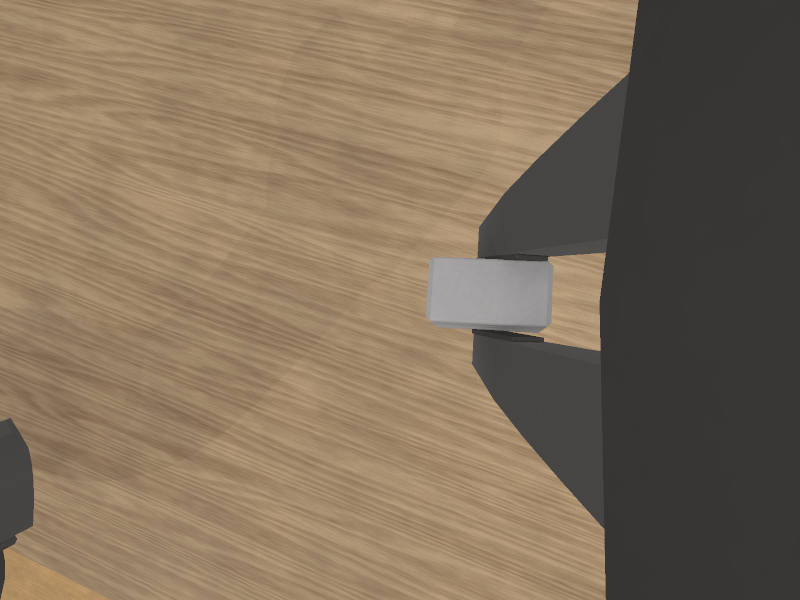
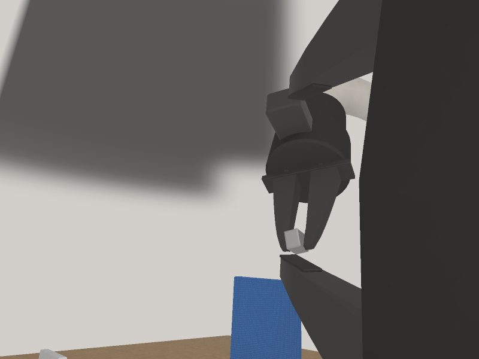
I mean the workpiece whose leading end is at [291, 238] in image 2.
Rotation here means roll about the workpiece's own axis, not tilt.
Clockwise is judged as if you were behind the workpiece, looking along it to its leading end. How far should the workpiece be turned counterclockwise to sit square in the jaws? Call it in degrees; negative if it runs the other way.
+8
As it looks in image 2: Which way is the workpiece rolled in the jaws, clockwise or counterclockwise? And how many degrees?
8 degrees counterclockwise
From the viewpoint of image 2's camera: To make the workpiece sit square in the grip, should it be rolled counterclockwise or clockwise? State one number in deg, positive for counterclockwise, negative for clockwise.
-8
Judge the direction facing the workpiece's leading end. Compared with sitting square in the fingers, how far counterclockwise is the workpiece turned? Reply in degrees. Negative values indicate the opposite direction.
+8
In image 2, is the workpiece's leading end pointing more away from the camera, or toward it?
Toward
